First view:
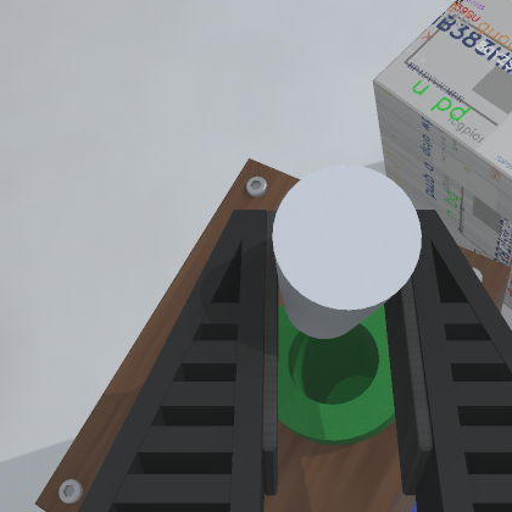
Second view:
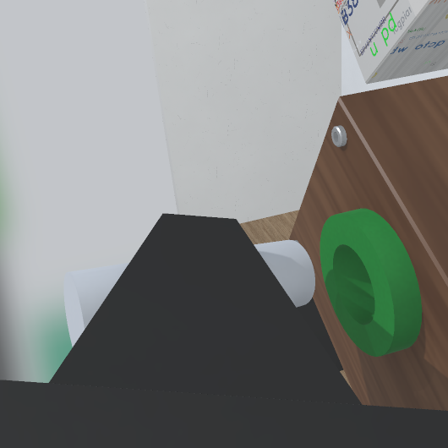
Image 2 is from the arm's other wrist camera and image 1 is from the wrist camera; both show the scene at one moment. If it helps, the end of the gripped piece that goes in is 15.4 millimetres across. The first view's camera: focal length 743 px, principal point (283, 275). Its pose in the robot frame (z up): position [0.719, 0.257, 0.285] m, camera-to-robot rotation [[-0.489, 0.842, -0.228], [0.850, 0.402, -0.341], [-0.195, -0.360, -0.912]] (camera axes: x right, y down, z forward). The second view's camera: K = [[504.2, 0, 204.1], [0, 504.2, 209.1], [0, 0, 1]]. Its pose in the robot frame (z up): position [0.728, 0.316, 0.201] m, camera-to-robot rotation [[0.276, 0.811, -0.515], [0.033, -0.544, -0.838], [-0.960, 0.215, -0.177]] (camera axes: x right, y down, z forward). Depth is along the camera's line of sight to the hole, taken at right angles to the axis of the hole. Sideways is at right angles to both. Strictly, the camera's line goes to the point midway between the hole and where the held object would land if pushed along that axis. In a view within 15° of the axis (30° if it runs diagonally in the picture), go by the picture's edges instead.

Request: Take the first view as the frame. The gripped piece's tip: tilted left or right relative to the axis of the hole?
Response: Left

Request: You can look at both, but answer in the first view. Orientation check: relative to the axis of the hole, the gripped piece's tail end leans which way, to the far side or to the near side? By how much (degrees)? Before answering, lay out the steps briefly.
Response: Tip at (324, 298)
30 mm back along its center line: (336, 263)
If it were straight, that would be at (291, 223)
The difference has a component of 52.3 px to the near side
At about 6.88 px/mm, that's 52.3 / 6.88 = 7.6 mm
Its tail end leans asin(7.6 / 30) = 15° that way, so its tip points to the far side
Answer: 15° to the near side

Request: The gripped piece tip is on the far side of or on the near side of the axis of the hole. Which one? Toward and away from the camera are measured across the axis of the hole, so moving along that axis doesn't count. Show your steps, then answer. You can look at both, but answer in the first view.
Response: The first view: tip at (324, 298), hole at (332, 359)
The second view: tip at (294, 272), hole at (352, 284)
Let g be the gap along the axis, d the offset away from the first view's camera, and s the offset to the right in the first view
s ≈ 3.2 mm
In the first view it looks 9.7 mm out along the axis: 0.29 g + 0.96 d - 0.04 s = 9.7
In the second view it looks 10.5 mm out along the axis: 0.91 g + 0.39 d - 0.13 s = 10.5
Solving: g = 8.7 mm, d = 7.6 mm
Answer: Far side
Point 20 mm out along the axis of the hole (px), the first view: (315, 325)
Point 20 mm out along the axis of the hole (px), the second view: (257, 309)
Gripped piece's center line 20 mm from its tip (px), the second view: (208, 290)
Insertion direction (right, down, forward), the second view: [0.96, -0.21, 0.18]
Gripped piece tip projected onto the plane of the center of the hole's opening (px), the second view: (332, 262)
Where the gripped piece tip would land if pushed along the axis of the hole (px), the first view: (331, 314)
